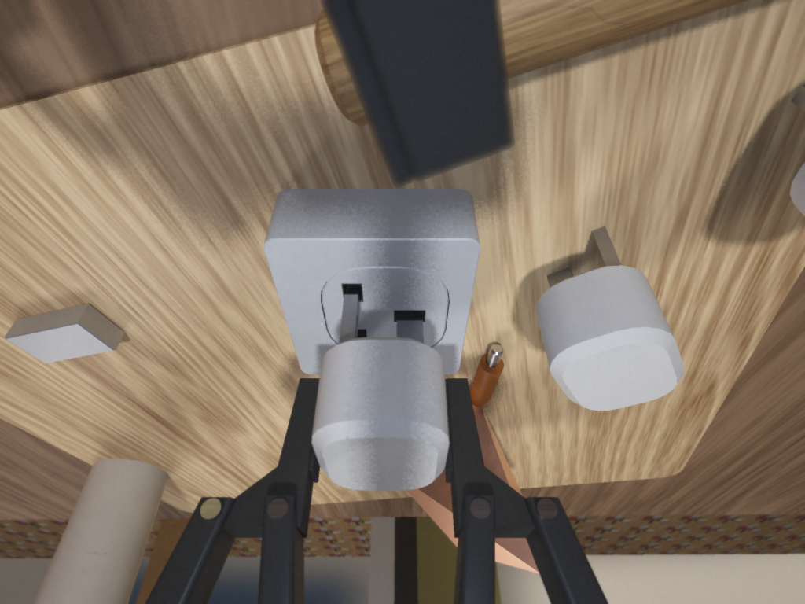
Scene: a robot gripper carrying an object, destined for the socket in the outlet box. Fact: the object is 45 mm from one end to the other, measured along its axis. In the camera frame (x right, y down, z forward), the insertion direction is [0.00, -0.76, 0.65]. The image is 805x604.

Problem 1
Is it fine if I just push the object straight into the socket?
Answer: Yes. It's lined up and straight, so slide it straight in.
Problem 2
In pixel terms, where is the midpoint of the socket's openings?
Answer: [385, 316]
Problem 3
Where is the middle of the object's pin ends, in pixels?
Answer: [385, 323]
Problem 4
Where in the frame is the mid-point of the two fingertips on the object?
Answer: [384, 386]
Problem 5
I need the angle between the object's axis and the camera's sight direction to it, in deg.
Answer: 52°
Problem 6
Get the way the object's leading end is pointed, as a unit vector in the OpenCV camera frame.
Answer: [0.00, -0.76, 0.65]
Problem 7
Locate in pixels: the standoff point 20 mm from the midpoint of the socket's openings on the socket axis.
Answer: [384, 370]
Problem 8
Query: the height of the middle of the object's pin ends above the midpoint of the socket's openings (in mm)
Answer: 2.8 mm
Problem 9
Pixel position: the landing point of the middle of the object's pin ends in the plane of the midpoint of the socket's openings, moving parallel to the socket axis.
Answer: [385, 316]
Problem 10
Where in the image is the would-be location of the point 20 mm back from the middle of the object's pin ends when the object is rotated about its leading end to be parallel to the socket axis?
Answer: [383, 379]
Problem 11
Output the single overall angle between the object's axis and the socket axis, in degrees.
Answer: 0°
